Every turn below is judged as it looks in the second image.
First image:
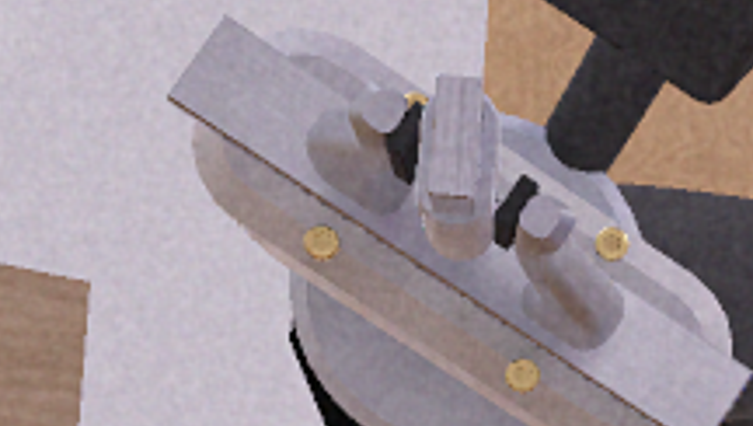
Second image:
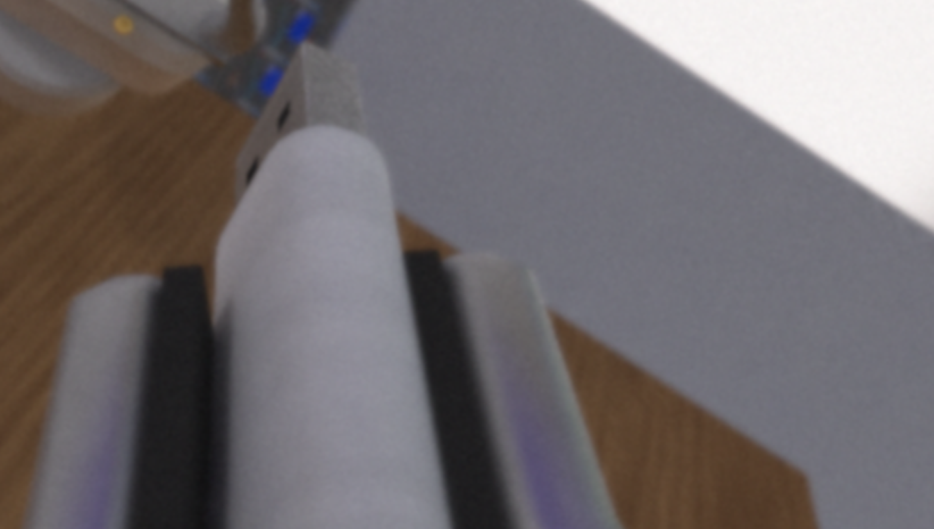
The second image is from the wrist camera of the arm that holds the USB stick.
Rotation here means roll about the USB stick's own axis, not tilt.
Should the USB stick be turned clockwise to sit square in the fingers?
no
